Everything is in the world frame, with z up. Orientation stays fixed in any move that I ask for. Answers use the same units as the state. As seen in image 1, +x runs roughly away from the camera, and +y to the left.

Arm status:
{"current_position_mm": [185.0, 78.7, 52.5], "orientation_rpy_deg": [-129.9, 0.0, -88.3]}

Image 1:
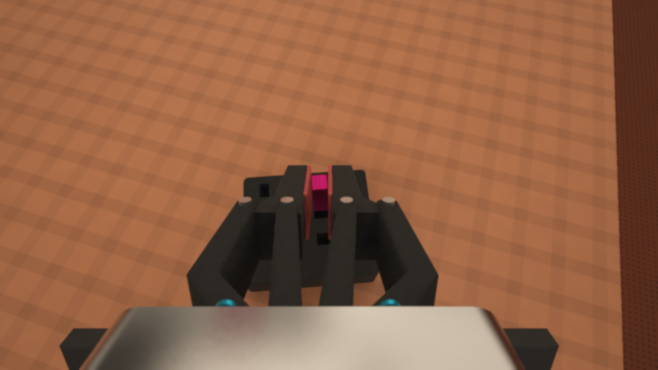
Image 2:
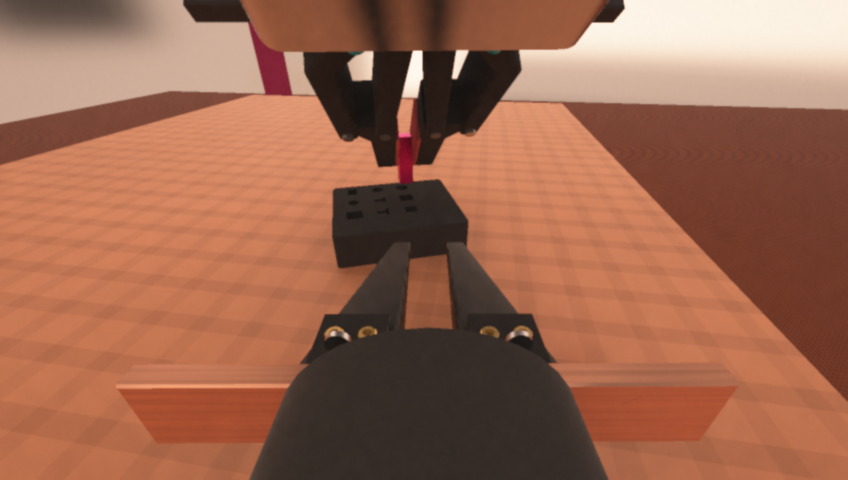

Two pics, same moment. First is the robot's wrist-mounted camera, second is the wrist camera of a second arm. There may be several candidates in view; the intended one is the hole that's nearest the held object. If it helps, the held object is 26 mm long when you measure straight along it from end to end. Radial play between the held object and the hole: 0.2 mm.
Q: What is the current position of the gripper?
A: [185.0, 78.7, 52.5]

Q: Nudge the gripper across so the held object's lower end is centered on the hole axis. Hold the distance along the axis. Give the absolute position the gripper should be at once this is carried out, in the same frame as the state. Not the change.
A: [184.9, 78.7, 52.5]
